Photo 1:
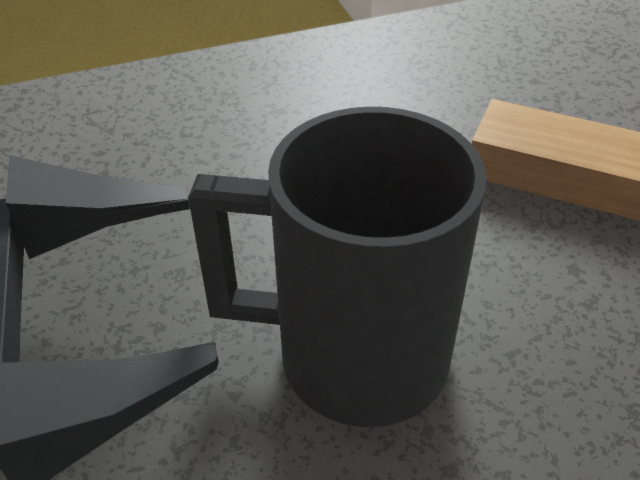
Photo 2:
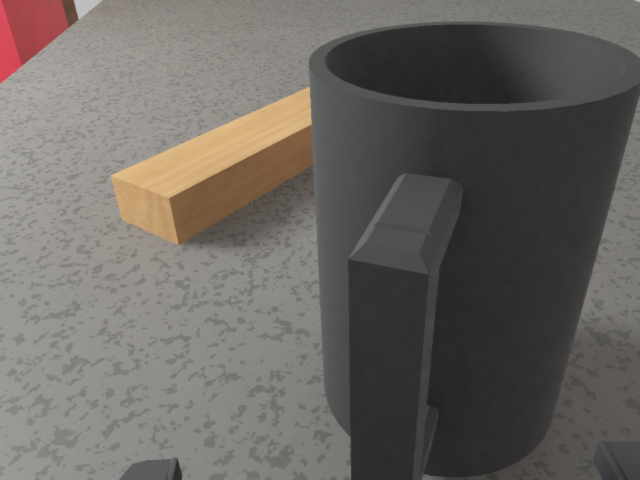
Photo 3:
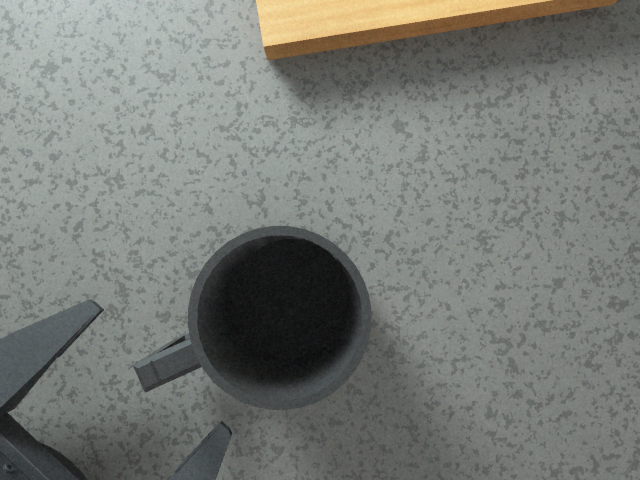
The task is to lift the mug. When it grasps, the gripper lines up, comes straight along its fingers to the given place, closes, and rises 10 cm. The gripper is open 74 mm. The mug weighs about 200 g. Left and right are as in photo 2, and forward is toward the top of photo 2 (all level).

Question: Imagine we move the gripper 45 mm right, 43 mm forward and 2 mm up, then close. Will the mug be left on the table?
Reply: Yes
